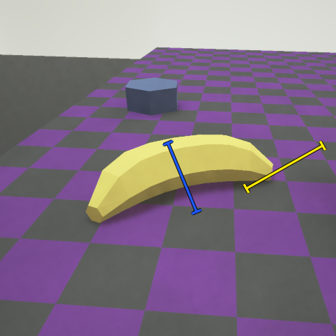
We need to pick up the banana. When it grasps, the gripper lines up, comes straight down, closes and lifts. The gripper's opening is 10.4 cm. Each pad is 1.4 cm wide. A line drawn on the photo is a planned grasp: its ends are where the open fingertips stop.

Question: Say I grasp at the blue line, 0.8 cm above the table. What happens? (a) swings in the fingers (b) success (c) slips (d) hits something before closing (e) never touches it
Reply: b
